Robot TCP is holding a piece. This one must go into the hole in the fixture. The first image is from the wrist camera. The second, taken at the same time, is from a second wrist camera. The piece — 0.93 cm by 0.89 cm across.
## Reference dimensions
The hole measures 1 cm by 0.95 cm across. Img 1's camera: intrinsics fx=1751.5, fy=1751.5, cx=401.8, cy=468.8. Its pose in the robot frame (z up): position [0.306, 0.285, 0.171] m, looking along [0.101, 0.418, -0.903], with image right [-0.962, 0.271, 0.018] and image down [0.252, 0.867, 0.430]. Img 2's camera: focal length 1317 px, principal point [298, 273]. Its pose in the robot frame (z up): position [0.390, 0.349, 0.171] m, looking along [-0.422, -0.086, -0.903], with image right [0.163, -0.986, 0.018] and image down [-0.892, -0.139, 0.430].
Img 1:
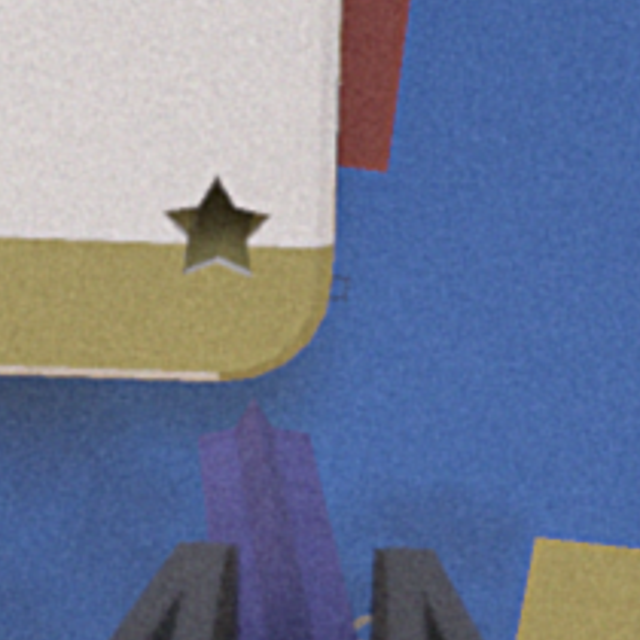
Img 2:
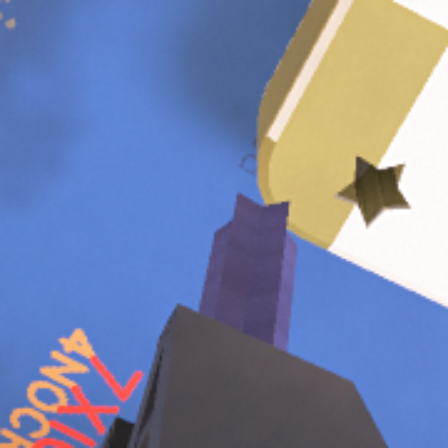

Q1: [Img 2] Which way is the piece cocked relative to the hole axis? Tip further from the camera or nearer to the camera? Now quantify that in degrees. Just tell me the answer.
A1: 6° nearer

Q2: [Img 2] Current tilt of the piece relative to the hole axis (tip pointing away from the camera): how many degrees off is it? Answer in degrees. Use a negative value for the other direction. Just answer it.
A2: -6

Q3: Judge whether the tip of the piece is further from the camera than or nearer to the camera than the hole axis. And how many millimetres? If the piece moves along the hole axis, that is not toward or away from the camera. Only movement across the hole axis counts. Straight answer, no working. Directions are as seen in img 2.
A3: 3.8 mm nearer

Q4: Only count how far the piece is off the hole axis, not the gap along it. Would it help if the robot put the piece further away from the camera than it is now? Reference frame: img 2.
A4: Yes

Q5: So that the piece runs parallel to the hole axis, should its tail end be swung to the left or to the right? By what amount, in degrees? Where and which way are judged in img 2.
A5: 4° right

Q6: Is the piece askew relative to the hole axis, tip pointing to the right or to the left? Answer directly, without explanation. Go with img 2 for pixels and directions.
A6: right

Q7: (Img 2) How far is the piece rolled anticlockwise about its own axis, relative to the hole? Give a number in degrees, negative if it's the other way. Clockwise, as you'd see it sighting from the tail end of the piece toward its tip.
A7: 0

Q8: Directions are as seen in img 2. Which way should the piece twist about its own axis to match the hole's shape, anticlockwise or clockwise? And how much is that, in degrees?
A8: 0°
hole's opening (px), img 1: [217, 230]
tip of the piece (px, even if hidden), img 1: [253, 448]
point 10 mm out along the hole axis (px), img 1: [207, 267]
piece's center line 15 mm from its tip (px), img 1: [267, 532]
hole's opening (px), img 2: [374, 190]
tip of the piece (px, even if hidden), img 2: [258, 225]
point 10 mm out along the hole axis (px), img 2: [381, 222]
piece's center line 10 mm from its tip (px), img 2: [251, 272]
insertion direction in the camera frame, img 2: [-0.02, -0.43, 0.90]
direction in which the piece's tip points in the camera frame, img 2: [0.05, -0.53, 0.85]
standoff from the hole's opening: 16.4 mm
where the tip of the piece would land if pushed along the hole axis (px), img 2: [259, 171]
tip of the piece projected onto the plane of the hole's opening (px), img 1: [263, 374]
